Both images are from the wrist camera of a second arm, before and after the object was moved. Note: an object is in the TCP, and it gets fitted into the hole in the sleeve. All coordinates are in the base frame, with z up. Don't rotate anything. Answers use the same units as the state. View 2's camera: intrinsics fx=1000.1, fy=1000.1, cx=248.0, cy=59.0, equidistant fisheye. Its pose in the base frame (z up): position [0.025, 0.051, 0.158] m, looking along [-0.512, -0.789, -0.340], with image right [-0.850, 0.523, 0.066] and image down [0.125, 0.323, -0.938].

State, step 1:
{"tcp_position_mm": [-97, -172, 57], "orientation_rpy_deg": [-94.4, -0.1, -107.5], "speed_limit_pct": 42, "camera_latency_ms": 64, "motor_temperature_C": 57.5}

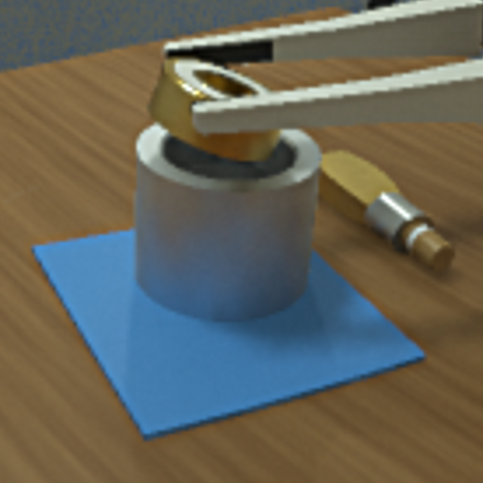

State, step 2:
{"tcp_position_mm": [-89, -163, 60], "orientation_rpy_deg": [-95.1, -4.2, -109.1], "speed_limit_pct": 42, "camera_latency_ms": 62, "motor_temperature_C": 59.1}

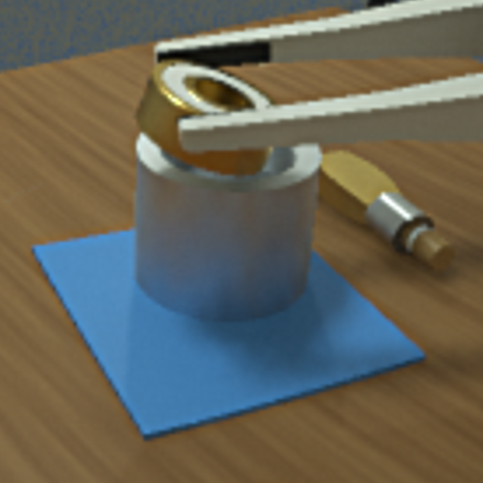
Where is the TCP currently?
[-89, -163, 60]

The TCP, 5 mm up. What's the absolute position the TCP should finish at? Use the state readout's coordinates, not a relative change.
[-89, -163, 65]
